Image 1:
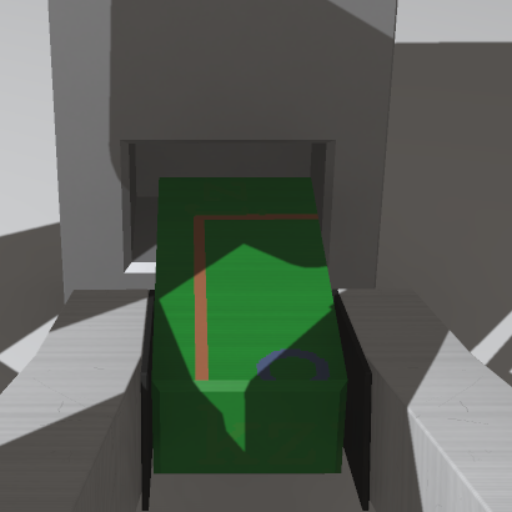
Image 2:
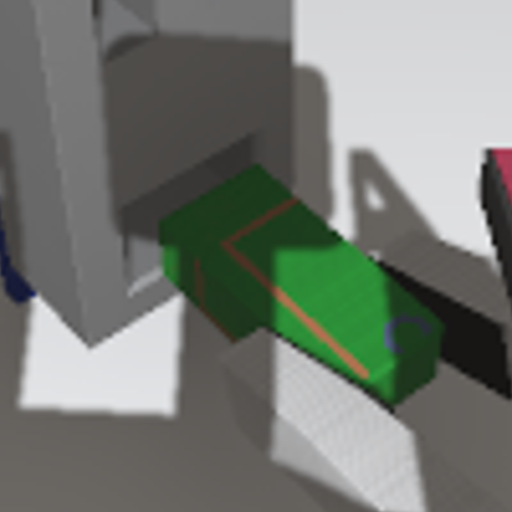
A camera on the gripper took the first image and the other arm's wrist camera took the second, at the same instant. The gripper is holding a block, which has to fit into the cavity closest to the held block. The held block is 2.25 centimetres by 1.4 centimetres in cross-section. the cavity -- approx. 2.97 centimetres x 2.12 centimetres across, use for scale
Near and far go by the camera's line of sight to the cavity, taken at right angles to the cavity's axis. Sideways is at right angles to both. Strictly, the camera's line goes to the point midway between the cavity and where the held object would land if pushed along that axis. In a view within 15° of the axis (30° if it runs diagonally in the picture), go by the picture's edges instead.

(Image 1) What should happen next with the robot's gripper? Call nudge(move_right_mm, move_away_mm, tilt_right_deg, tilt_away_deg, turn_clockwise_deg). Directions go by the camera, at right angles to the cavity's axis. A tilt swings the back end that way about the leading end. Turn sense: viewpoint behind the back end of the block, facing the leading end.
nudge(-1.0, 0.0, 0, 0, 0)

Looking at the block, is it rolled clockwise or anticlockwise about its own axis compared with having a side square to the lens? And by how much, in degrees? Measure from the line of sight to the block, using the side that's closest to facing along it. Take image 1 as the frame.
4 degrees clockwise
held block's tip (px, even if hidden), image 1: [234, 214]
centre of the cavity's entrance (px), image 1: [226, 208]
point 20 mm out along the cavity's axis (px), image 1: [230, 281]
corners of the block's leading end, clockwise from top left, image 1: [165, 179], [304, 179], [300, 248], [166, 249]
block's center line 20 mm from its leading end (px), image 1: [239, 289]
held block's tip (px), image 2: [206, 215]
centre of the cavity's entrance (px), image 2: [195, 211]
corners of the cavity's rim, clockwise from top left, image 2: [124, 210], [257, 134], [258, 213], [133, 289]
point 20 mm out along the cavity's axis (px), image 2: [264, 276]
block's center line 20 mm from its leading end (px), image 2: [277, 280]
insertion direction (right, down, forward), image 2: [-0.63, -0.55, 0.55]
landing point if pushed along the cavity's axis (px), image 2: [199, 208]
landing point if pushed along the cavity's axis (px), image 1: [233, 207]
